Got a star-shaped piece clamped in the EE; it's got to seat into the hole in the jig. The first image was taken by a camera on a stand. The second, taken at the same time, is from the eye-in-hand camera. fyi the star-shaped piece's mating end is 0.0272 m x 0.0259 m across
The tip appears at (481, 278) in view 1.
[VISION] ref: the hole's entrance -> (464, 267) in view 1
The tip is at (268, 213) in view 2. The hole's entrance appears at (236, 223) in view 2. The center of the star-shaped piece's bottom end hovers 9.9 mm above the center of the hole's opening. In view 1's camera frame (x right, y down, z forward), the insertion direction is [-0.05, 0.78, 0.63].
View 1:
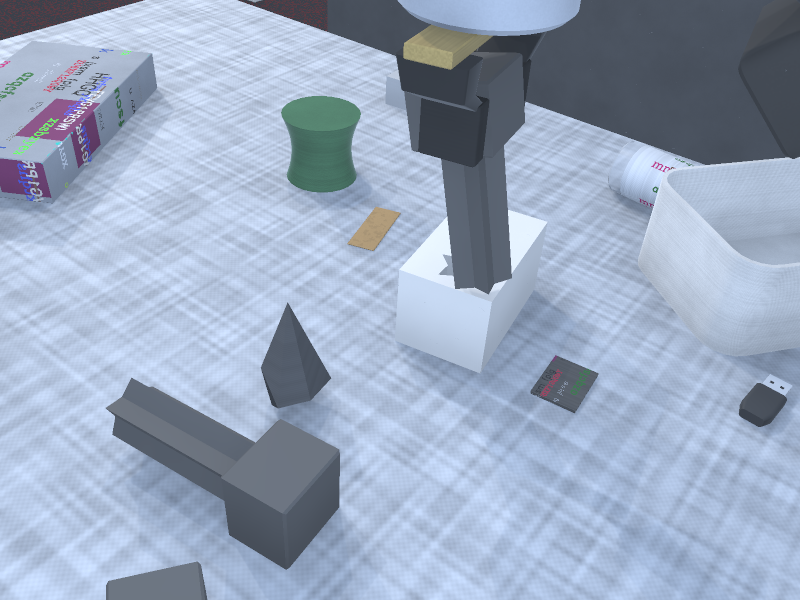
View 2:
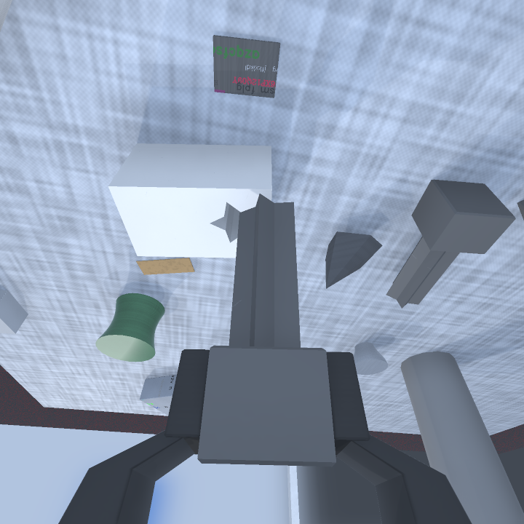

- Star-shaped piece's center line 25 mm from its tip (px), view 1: (477, 232)
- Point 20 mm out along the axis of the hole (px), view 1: (468, 234)
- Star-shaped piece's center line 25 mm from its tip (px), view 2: (268, 256)
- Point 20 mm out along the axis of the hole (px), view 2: (234, 249)
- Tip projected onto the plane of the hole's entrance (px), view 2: (268, 201)
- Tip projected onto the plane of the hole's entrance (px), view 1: (478, 295)
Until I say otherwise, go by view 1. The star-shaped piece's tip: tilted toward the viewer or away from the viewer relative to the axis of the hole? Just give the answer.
Toward
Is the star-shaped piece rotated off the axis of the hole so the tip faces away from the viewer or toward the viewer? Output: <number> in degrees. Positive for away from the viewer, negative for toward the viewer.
-4
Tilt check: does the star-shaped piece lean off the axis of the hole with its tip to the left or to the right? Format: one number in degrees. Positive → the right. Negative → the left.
11
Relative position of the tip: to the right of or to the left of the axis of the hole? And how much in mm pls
8.9 mm right
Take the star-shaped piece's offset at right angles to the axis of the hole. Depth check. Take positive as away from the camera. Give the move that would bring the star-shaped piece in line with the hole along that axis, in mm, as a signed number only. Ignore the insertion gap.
+21.0
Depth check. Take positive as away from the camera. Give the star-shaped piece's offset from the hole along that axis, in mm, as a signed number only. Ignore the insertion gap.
-21.0
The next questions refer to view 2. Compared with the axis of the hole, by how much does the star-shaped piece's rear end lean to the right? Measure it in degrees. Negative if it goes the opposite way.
0
